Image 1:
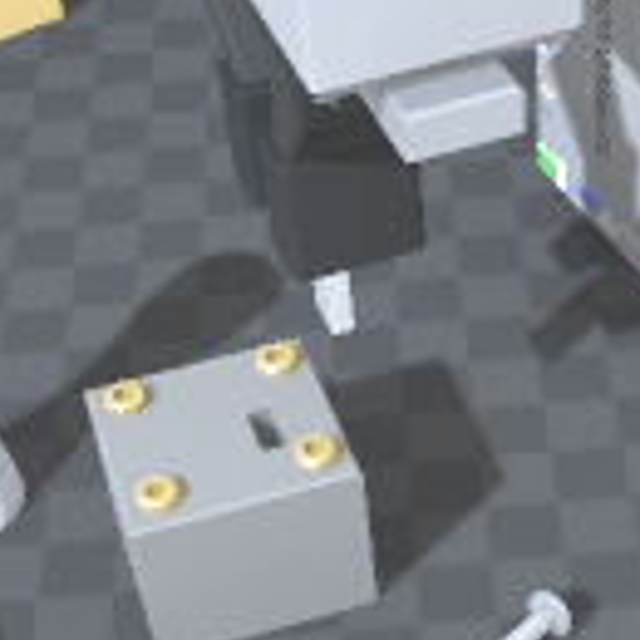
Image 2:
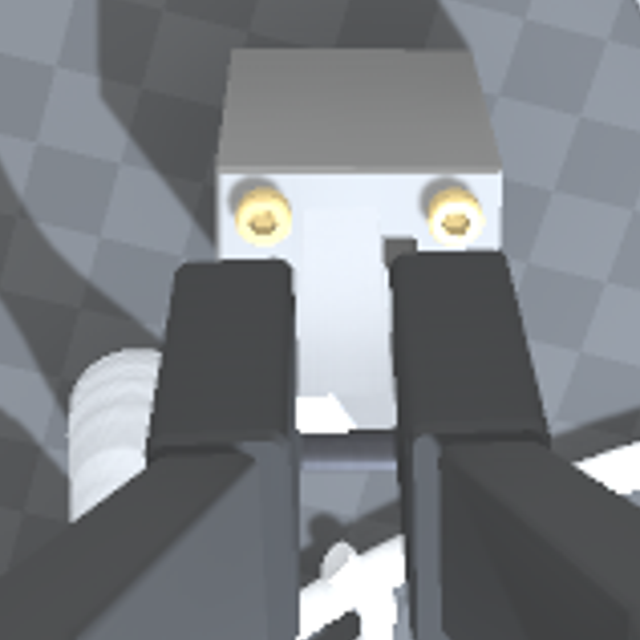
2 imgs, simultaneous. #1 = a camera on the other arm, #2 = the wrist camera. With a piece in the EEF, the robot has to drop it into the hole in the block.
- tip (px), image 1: (335, 315)
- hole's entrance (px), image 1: (266, 428)
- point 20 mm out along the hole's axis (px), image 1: (249, 326)
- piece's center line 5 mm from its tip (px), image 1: (332, 289)
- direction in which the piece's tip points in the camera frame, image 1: [0.03, 0.68, 0.74]
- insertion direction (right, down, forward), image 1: [0.03, 0.68, 0.74]
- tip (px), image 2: (339, 222)
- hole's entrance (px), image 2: (379, 253)
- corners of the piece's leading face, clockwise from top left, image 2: (299, 209), (379, 206), (379, 235), (300, 239)
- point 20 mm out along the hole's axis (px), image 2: (390, 384)
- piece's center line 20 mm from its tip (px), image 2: (345, 369)
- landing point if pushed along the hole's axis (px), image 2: (337, 147)
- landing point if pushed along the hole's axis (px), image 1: (343, 384)
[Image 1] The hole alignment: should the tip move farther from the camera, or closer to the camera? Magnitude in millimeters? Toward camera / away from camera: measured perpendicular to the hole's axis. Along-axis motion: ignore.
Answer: closer, 8 mm
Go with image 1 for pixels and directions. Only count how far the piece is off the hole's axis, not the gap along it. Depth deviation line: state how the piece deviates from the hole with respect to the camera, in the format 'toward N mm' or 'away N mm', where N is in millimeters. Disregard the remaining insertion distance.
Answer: away 8 mm
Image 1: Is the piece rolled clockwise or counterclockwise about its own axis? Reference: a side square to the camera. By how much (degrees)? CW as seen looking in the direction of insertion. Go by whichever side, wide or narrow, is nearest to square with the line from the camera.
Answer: Can't tell exactly from this view: probably between 6° clockwise and 26° counterclockwise. I'd look again from closer, or from another side.
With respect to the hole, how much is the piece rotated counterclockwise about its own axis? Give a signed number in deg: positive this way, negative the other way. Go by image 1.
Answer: 3
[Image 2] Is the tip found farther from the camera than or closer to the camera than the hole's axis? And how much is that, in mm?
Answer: closer, 14 mm
